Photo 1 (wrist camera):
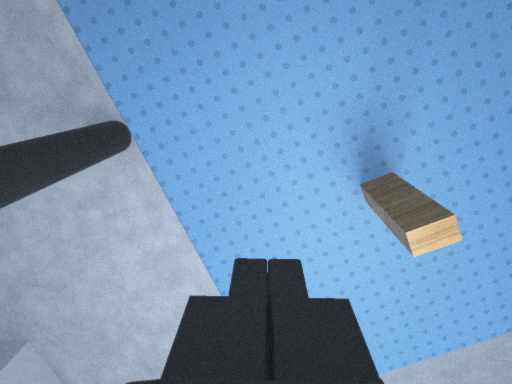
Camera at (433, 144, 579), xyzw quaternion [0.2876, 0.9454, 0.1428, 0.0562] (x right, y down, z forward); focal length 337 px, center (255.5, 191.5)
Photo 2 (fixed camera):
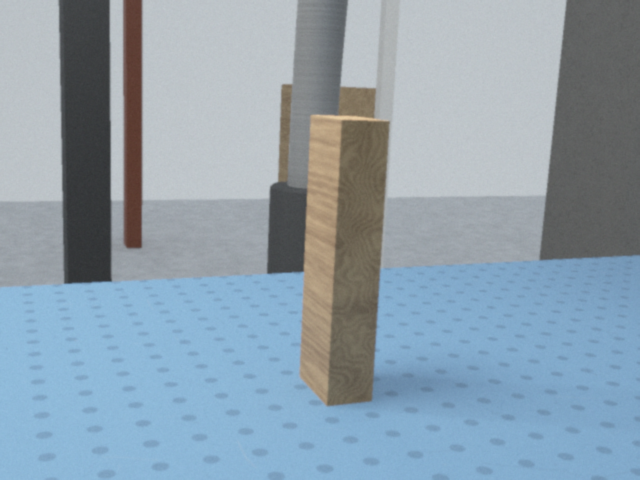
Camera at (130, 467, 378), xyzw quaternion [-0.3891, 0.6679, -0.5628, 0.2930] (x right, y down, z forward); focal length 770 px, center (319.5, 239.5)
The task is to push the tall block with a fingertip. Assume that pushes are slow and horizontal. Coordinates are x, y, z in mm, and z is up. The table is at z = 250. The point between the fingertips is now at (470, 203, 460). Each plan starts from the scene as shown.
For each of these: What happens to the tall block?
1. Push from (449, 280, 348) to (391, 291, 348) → It starts to tip over.
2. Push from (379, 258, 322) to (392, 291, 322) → It starts to tip over.
